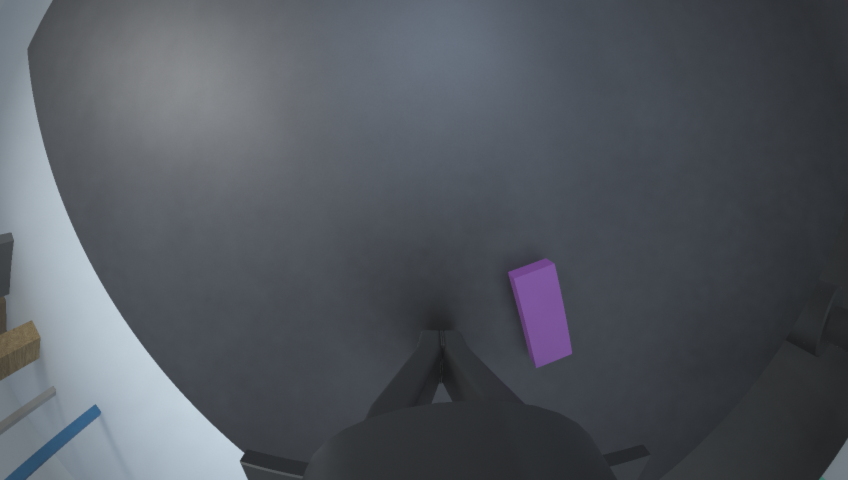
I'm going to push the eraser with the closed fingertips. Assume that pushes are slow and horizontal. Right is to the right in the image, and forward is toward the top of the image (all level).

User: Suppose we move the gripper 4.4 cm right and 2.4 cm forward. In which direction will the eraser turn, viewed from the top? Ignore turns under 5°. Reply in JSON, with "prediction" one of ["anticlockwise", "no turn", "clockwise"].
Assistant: {"prediction": "clockwise"}

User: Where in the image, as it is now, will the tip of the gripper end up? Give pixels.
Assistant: (531, 302)

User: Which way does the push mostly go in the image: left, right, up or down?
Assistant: right

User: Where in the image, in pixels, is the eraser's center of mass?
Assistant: (542, 314)
